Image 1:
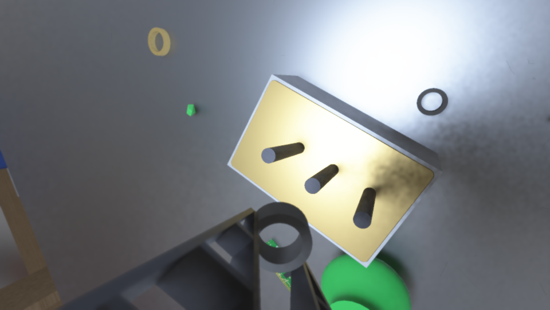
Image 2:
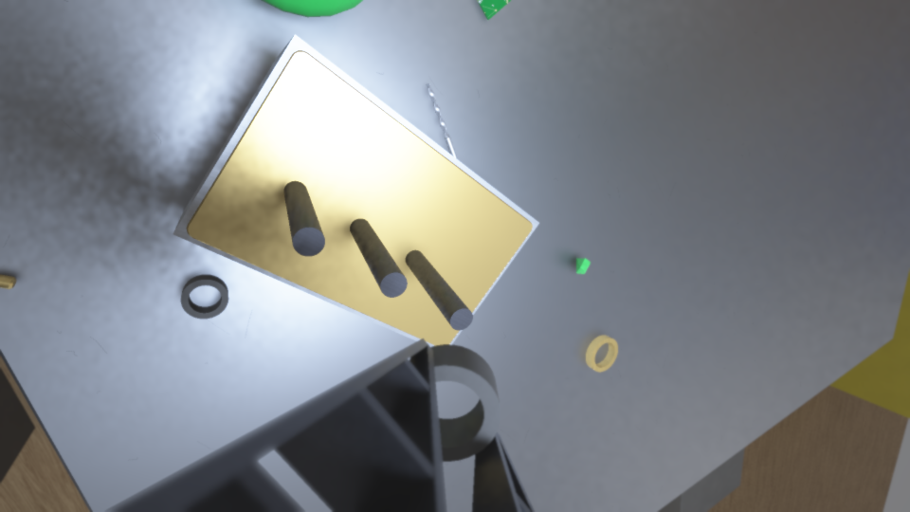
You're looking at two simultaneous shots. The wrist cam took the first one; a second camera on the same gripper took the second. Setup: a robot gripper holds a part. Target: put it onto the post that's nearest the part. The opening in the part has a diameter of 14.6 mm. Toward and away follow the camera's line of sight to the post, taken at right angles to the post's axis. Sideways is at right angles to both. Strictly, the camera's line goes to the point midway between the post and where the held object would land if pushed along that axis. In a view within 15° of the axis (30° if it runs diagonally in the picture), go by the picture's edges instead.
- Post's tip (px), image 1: (312, 186)
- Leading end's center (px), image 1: (279, 228)
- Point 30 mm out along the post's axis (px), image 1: (294, 200)
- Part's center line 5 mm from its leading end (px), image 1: (279, 236)
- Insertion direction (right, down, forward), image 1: [0.40, -0.10, 0.91]
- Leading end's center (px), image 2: (447, 388)
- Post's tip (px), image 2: (394, 285)
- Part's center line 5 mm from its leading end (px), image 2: (447, 401)
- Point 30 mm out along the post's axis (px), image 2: (422, 333)
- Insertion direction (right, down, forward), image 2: [-0.38, -0.38, 0.85]
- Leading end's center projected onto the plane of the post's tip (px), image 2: (384, 277)
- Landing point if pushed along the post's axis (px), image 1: (318, 191)
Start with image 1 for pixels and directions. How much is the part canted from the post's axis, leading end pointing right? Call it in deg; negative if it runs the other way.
-23
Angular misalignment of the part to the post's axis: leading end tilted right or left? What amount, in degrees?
23° left
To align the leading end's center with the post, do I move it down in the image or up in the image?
Up
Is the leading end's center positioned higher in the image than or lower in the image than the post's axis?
Lower
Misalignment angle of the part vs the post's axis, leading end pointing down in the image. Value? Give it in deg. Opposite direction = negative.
-7
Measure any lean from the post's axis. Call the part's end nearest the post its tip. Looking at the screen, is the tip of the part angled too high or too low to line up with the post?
Too high
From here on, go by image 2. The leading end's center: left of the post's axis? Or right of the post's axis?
Left
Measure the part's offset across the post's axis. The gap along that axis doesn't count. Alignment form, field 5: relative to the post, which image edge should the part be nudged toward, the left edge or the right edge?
Right edge
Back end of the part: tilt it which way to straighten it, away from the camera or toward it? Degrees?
Away from the camera, 19°
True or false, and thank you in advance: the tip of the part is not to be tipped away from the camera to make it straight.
True
